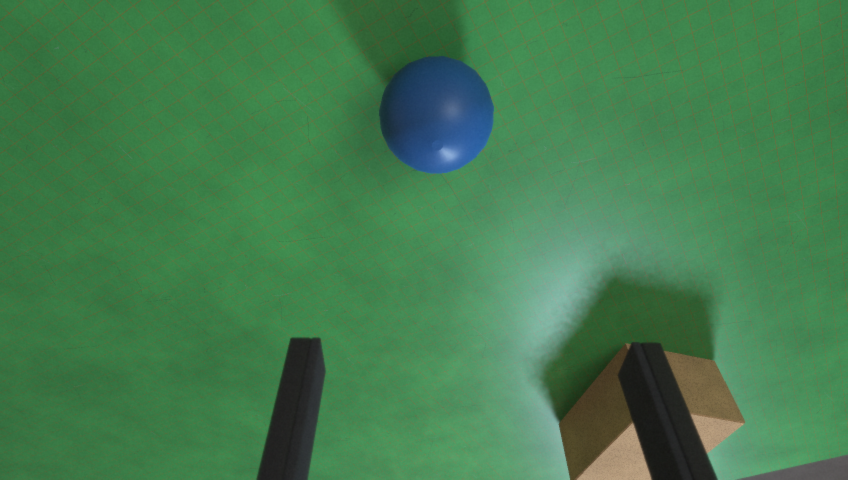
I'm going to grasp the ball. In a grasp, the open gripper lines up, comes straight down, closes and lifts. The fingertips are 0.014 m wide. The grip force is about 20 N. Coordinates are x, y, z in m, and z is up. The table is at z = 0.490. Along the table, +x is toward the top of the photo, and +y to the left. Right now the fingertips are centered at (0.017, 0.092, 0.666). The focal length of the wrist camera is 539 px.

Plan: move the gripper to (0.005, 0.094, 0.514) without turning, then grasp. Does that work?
Yes

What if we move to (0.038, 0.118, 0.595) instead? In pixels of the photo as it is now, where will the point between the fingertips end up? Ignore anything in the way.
(383, 138)

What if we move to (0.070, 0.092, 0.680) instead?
(499, 225)

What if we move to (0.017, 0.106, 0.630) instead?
(418, 258)

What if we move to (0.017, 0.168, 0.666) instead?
(170, 356)

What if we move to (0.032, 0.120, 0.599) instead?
(375, 162)

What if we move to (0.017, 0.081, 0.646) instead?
(508, 298)

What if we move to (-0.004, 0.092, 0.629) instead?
(462, 305)

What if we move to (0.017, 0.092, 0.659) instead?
(472, 335)
